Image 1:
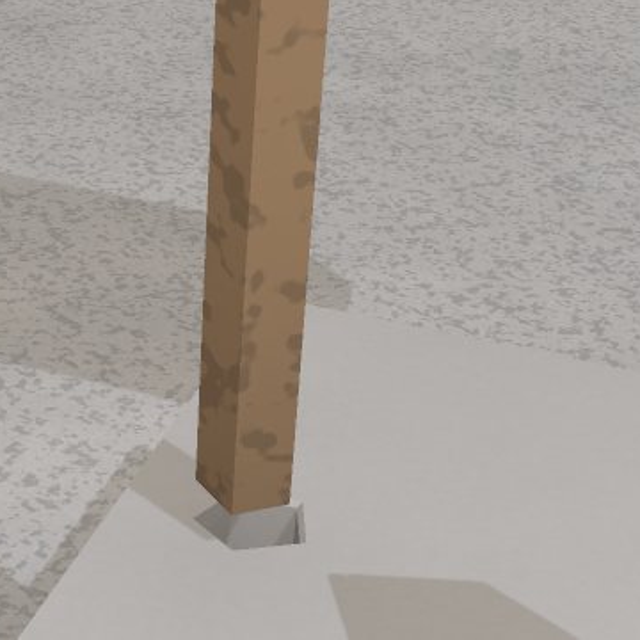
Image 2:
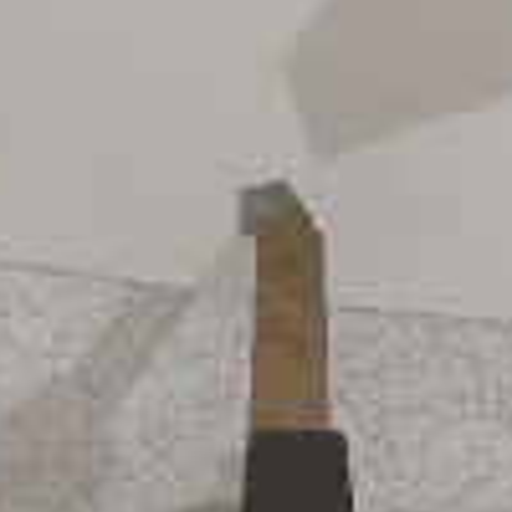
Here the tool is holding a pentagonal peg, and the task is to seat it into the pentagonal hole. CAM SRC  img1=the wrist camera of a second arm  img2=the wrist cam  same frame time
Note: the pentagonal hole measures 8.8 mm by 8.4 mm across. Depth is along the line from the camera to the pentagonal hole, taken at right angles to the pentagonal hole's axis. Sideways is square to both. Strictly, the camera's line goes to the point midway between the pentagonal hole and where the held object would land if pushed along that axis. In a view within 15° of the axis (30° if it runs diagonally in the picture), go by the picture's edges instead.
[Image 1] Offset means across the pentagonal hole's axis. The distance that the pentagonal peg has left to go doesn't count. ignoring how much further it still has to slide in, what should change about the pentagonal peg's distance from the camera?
make it farther
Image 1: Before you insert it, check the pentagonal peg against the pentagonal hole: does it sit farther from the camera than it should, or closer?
Closer
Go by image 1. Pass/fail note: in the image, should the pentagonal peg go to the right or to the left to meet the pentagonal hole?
To the right
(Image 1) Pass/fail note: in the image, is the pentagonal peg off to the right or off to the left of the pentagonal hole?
Off to the left
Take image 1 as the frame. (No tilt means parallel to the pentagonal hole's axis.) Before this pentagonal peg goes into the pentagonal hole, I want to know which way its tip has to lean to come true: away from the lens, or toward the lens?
Toward the lens
